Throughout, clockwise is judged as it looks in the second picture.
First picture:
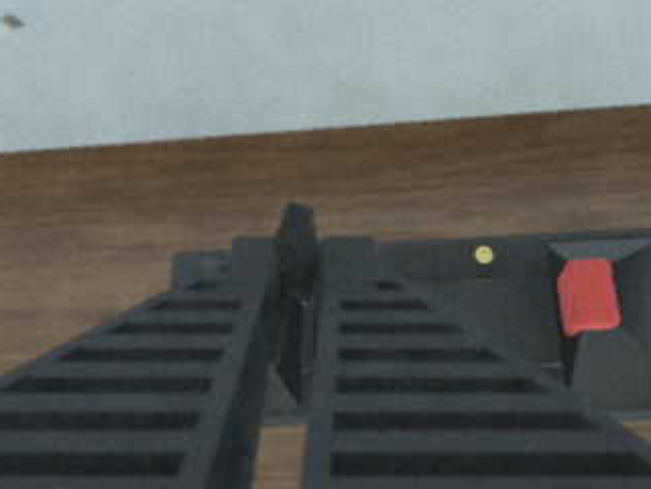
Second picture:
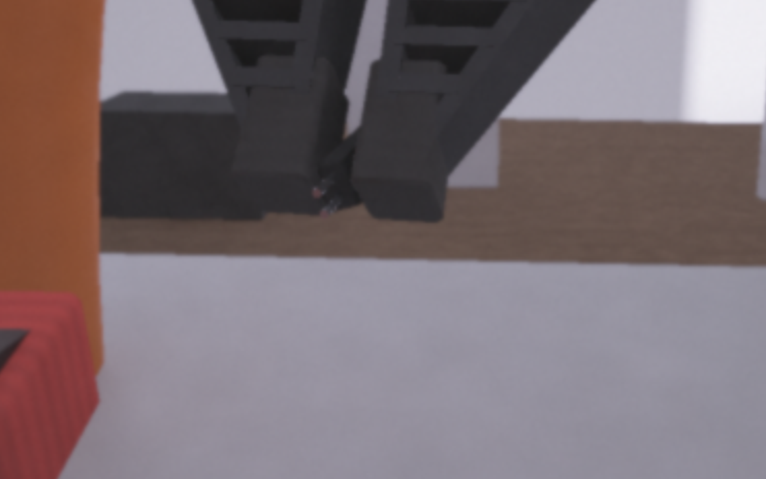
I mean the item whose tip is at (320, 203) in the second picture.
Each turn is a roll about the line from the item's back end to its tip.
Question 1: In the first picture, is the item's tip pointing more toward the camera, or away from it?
Away
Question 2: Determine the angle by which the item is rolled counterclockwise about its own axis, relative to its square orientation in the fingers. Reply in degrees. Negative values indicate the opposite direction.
18.4
